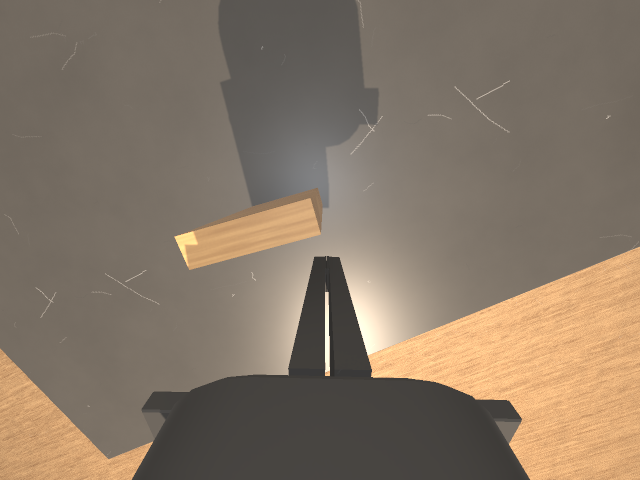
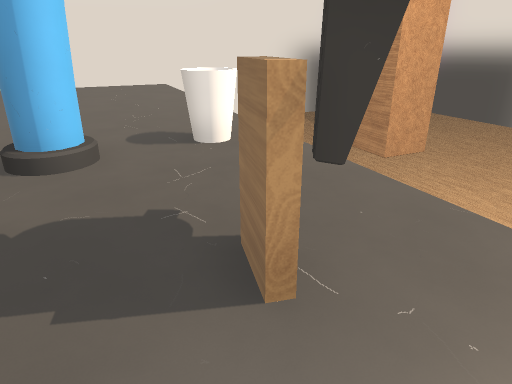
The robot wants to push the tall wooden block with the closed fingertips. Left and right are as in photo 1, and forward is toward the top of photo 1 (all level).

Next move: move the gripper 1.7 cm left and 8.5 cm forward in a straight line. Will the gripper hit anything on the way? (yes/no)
yes
